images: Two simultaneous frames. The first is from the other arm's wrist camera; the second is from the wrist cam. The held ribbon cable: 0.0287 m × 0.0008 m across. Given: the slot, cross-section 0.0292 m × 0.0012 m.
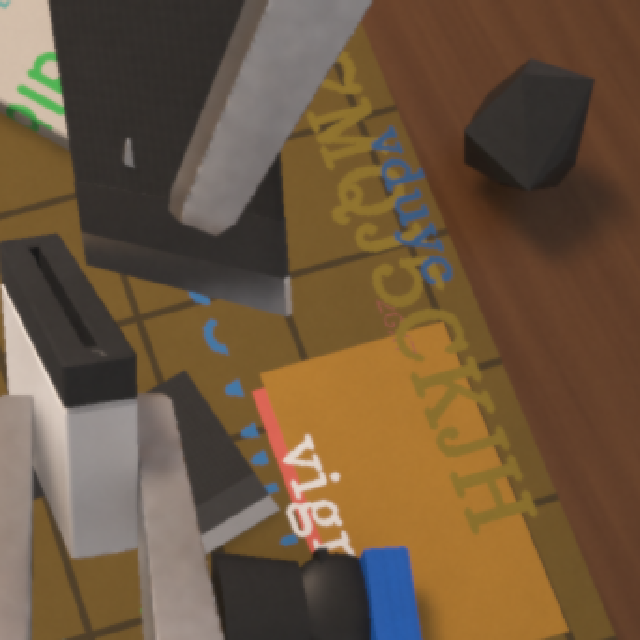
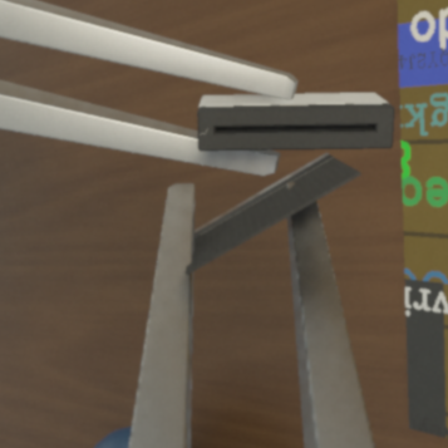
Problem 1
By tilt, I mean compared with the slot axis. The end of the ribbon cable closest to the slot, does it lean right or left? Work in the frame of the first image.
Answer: It leans right.
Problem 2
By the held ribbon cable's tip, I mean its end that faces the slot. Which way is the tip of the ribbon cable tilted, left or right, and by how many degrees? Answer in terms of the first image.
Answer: Right, 6 degrees
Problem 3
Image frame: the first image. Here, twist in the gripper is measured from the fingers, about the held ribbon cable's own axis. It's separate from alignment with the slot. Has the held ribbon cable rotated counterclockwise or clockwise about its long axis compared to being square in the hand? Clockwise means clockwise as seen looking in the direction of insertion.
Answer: Counterclockwise
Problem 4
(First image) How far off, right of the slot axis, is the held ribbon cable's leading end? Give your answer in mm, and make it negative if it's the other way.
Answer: 13
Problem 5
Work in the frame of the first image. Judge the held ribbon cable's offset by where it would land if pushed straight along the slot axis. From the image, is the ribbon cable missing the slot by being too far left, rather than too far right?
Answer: No
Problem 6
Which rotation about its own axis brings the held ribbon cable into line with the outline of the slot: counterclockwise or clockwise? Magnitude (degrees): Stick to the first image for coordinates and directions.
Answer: Clockwise, 30°
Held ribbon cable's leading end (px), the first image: [181, 287]
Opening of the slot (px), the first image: [60, 290]
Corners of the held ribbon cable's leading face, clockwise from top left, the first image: [89, 265], [93, 263], [288, 312], [283, 315]
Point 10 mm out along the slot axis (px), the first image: [56, 203]
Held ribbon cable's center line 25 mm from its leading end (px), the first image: [155, 49]
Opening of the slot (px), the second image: [295, 129]
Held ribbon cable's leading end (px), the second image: [259, 194]
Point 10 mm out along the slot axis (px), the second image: [298, 137]
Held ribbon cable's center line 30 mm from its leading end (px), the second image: [268, 216]
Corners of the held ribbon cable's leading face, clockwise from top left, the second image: [194, 230], [324, 153], [326, 157], [196, 233]
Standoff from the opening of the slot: 1 mm
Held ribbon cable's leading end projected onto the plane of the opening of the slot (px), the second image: [259, 193]
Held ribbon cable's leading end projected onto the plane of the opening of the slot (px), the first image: [181, 297]
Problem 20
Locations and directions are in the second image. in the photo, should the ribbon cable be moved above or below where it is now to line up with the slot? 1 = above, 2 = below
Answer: 1
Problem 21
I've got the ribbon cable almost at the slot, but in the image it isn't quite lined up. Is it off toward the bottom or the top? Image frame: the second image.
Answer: bottom
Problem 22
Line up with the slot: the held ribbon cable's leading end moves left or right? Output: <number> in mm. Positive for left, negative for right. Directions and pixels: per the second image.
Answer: -6
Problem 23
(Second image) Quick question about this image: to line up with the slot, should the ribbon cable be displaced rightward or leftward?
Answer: It should be displaced rightward.
